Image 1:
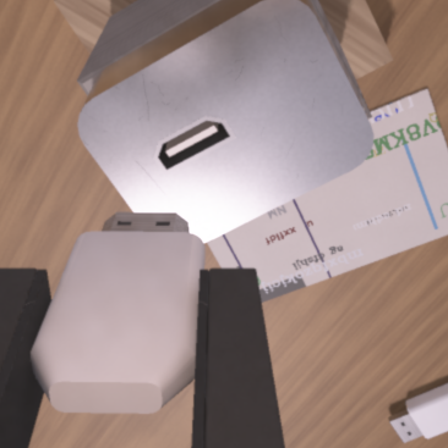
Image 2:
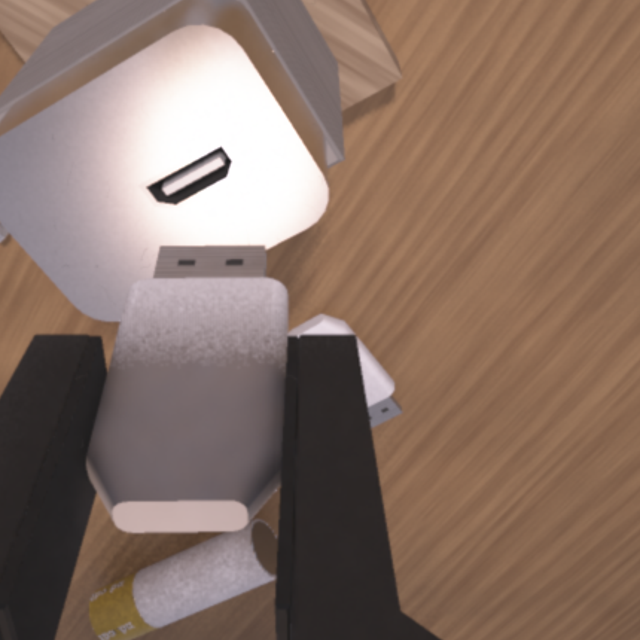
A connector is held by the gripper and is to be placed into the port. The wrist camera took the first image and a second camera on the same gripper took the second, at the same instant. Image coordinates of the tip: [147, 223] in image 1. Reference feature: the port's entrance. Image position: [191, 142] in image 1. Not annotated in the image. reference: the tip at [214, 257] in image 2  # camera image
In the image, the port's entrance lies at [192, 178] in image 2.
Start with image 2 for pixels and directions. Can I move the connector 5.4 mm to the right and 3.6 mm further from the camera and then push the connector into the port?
No. That move goes the wrong way. Swing the connector's rear end 2.9° nearer to the camera, pivoting on its tip. Turn it 30.0° anticlockwise, as seen from its rear end. Shift the connector 5.4 mm to the left and 3.6 mm further from the camera. Then guide it straight in.
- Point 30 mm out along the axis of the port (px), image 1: [183, 219]
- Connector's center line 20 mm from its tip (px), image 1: [131, 288]
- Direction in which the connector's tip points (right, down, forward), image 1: [0.02, -0.47, 0.88]
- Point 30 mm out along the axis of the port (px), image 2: [167, 280]
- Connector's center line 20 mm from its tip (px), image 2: [201, 356]
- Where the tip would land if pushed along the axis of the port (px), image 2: [229, 166]
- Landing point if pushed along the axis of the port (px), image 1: [160, 152]
